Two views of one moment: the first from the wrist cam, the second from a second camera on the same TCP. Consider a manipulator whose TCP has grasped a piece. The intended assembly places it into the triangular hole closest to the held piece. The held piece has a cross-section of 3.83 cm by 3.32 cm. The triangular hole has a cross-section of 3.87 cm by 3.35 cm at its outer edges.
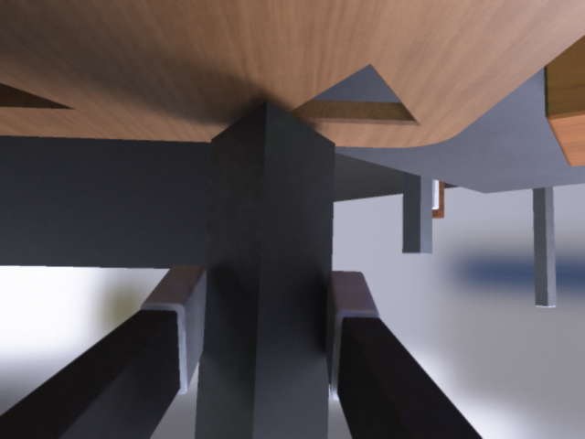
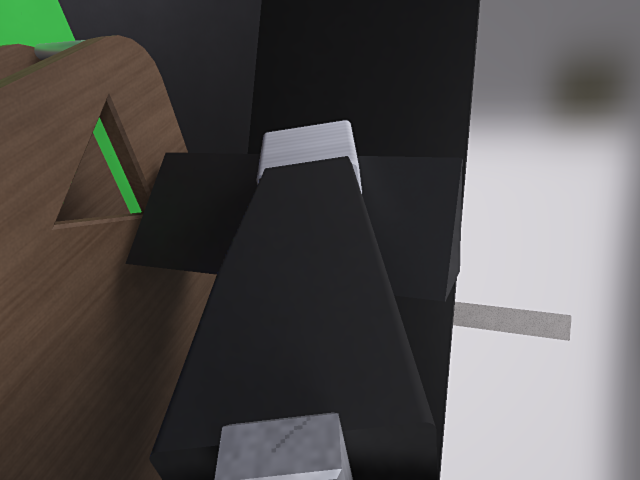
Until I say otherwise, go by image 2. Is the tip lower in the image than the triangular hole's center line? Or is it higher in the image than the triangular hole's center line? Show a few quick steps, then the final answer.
Tip at (166, 220), triangular hole at (112, 179)
Gap along the axis ≈ 3.2 mm
Pushed straight in, it lands at (158, 220)
Its miss has a component of 37.2 px toward the bottom of the picture
Scale that way ≈ 3.24 px/mm
Offset = 37.2 / 3.24 = 11.5 mm
=> lower

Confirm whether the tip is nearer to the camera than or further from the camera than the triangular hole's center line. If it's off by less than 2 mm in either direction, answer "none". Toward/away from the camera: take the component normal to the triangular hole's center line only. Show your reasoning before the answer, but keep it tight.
Image 2: tip at (166, 220), triangular hole at (112, 179)
Image 1: tip at (271, 130), triangular hole at (353, 107)
Let g be the gap along the axis, d the offset away from image 2's camera, and s the offset downward in image 2
s ≈ 11.5 mm
In image 2 it looks 16.4 mm out along the axis: 0.73 g + 0.69 d - 0.04 s = 16.4
In image 1 it looks -22.8 mm across the axis (right is positive): -0.69 d - 0.73 s = -22.8
Solving: g = 3.4 mm, d = 20.9 mm
=> further
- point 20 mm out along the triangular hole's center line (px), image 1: (352, 184)
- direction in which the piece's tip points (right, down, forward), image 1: [0.04, -0.99, 0.10]
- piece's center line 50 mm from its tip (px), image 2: (308, 231)
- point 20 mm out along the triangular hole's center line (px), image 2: (169, 182)
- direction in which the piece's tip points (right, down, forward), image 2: [-0.93, -0.08, 0.35]
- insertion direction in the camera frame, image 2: [-0.93, -0.08, 0.35]
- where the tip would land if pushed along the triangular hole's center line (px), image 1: (272, 118)
